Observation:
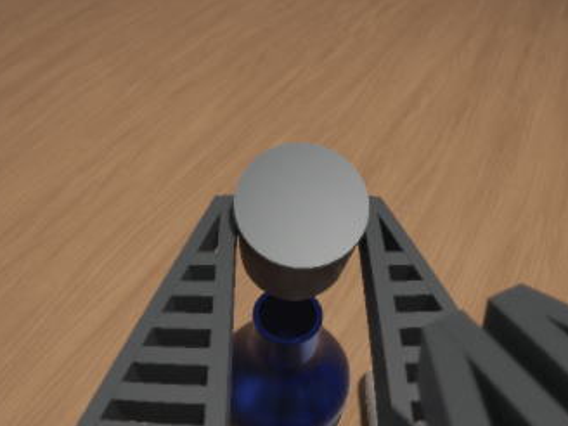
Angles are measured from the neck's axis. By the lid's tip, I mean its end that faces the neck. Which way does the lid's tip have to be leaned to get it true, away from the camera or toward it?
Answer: Toward
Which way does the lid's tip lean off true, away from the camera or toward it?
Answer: Away
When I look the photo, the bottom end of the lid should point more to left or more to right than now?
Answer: right
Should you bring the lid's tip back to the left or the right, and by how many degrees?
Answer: The right, 2°
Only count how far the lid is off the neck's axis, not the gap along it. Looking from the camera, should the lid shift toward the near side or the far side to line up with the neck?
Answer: Far side
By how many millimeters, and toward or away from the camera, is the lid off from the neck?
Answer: 2 mm toward the camera.
